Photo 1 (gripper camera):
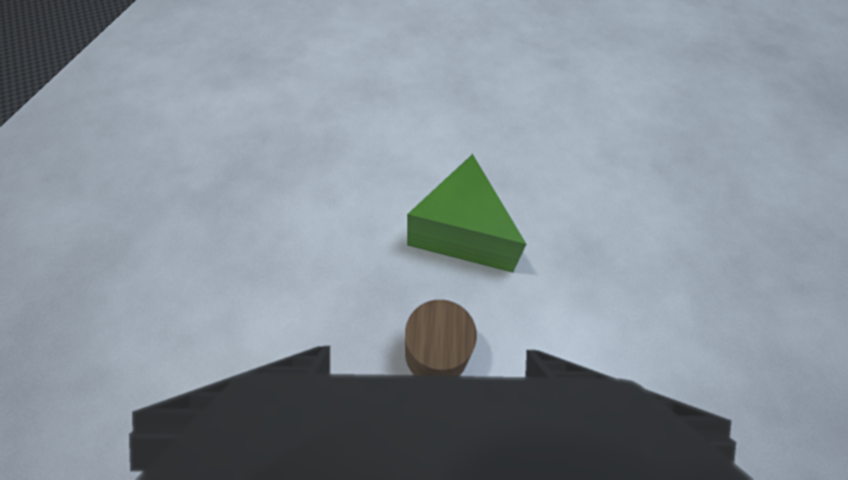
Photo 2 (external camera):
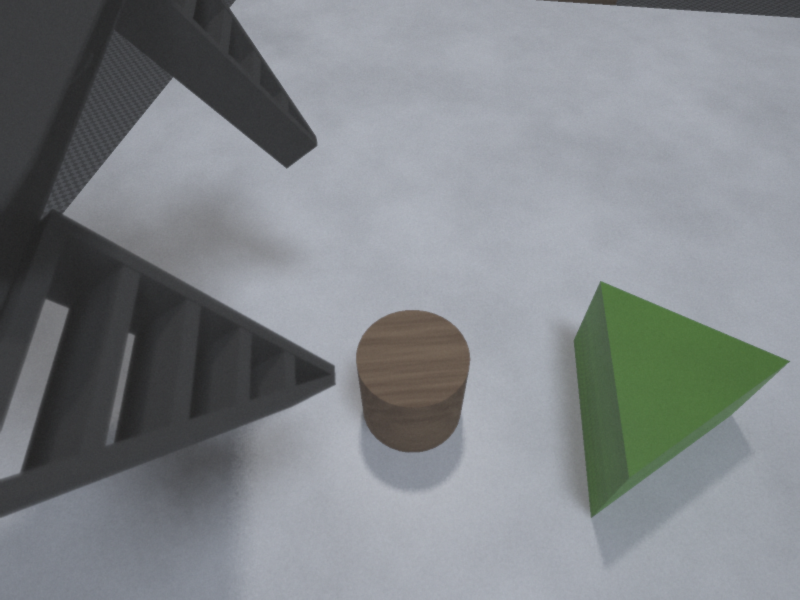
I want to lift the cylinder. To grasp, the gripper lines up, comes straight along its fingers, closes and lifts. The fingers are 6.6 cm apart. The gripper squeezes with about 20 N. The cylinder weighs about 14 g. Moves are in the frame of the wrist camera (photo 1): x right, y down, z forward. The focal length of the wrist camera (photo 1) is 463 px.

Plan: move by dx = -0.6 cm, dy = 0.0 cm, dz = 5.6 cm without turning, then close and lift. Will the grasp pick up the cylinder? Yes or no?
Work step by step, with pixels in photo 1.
Open fingertips: (342, 330) and (486, 332)
Their height above the table: 2.1 cm
Way in: clear.
The fingers overlap it by 1.5 cm from their tips.
Width at the pads: 3.1 cm
Once gripped, the pads press on it head-on.
Weight: about 14 g
Center of mass: (438, 343)
The pads can hold that.
Answer: Yes
